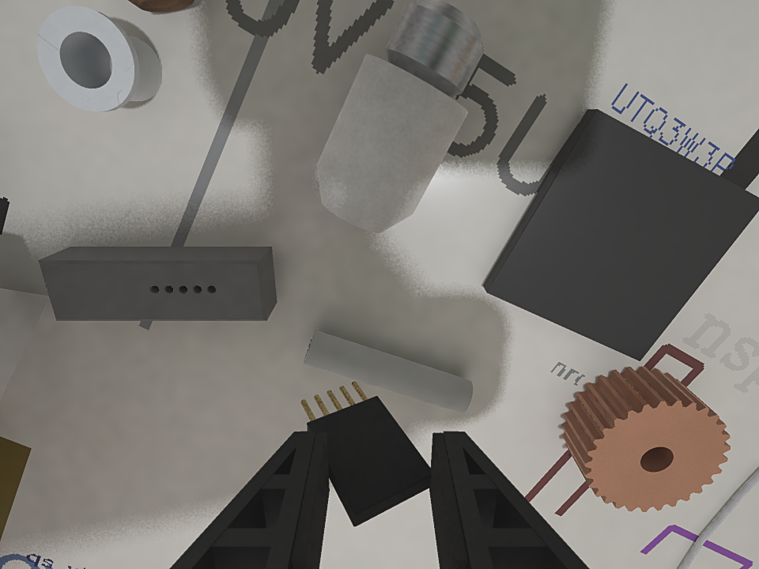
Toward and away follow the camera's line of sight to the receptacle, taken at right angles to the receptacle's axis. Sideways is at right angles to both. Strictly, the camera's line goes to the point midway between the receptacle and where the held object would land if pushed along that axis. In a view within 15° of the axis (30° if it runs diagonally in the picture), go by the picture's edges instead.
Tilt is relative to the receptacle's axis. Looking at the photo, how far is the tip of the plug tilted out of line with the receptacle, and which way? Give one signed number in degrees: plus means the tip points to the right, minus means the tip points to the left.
-31°
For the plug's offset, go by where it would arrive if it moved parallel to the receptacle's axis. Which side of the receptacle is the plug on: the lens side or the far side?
the far side
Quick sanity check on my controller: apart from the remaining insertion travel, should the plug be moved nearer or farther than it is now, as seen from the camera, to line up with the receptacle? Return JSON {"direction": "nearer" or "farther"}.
{"direction": "nearer"}
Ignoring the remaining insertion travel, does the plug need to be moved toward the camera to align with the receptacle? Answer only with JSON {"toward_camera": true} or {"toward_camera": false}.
{"toward_camera": true}
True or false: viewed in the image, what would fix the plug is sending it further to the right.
False
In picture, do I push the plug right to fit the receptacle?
No
